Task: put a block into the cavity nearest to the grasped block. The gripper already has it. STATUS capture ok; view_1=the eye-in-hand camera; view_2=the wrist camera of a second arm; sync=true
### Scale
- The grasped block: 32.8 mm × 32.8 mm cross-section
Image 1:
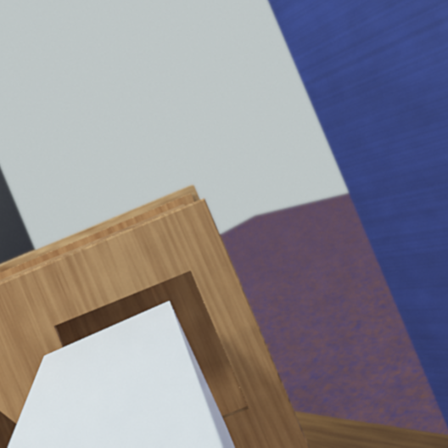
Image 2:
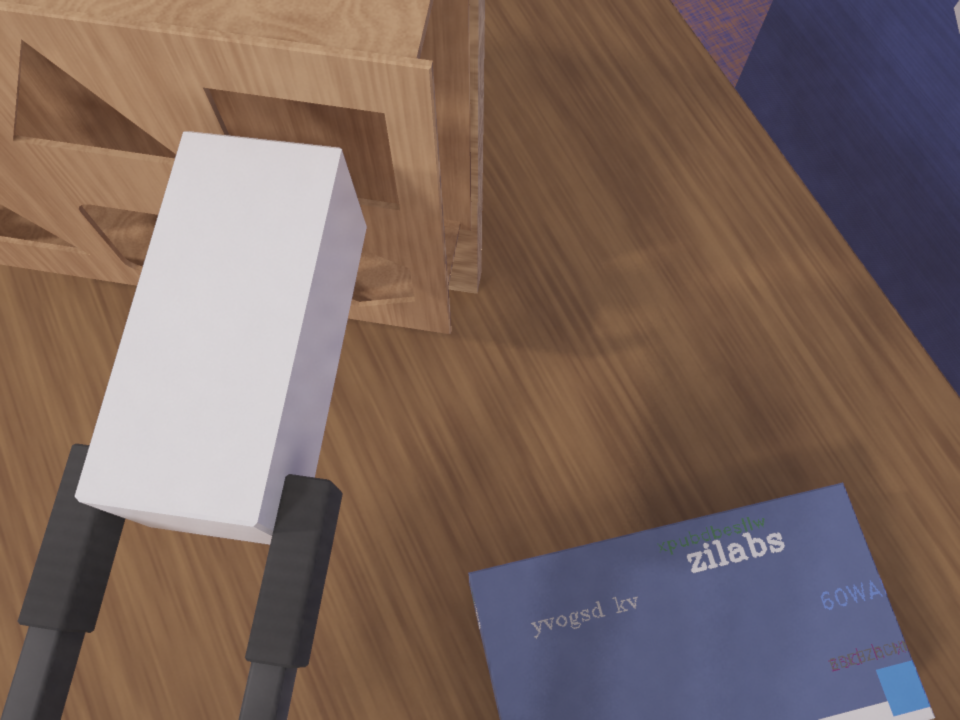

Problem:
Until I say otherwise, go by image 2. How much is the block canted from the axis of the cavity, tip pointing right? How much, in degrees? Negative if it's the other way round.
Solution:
-1.8

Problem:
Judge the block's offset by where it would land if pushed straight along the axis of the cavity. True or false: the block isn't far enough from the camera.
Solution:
False

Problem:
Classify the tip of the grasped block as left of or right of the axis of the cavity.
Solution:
Left

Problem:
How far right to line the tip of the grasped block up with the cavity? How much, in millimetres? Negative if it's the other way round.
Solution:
+4.1

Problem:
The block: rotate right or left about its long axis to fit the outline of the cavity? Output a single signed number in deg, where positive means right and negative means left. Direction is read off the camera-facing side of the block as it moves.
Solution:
+1.5

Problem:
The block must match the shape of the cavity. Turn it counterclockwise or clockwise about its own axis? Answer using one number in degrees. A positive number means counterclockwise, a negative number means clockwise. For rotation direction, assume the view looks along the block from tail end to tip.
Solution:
-1.5

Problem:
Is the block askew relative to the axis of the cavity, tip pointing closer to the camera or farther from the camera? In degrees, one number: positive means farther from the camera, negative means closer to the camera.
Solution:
-1.3

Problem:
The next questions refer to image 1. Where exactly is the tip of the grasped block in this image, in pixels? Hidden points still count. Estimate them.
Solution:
(134,389)

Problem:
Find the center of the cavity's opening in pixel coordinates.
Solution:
(150,366)

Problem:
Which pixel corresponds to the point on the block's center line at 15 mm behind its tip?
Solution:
(136,416)

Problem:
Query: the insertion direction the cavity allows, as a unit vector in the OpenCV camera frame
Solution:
[0.07, -0.03, 1.00]

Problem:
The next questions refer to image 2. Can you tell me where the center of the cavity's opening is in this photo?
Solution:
(310,154)

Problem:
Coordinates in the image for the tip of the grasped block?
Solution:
(282,180)

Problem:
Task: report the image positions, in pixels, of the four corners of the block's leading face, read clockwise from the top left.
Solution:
(189,131), (339,147), (363,222), (235,207)

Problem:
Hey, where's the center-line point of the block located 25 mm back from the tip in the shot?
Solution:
(257,283)

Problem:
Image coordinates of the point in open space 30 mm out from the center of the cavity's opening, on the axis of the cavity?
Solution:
(276,274)

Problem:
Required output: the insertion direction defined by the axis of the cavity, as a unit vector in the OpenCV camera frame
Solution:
[0.16, -0.92, 0.35]

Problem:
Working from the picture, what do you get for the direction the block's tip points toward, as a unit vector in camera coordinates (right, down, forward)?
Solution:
[0.14, -0.94, 0.32]

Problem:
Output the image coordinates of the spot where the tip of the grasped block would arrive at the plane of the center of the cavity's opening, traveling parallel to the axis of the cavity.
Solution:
(289,155)

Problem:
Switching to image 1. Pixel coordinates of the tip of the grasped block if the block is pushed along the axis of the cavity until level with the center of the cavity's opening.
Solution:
(134,379)

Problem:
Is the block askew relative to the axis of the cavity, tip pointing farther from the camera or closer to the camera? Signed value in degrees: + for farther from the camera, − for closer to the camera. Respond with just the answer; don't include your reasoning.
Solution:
-1.2
